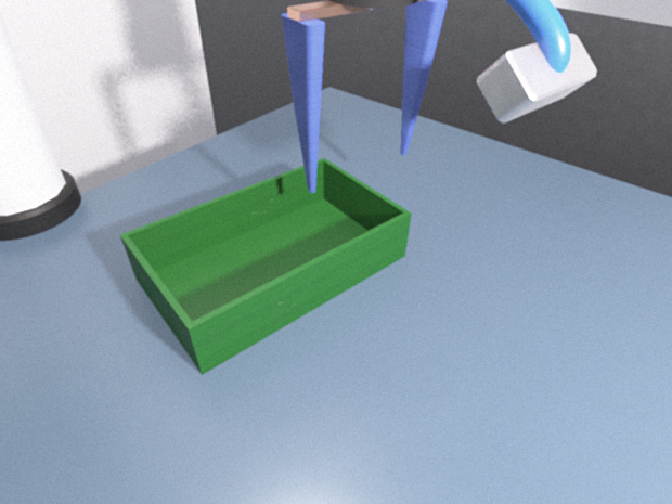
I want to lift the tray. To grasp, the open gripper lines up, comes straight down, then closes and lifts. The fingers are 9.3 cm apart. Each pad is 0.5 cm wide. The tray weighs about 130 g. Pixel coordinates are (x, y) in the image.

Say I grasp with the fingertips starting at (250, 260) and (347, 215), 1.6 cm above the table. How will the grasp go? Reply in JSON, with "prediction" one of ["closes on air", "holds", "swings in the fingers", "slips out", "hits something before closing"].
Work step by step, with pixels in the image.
Way in: clear.
Between the pads: nothing. They close 1.3 cm short of it.
Answer: {"prediction": "closes on air"}
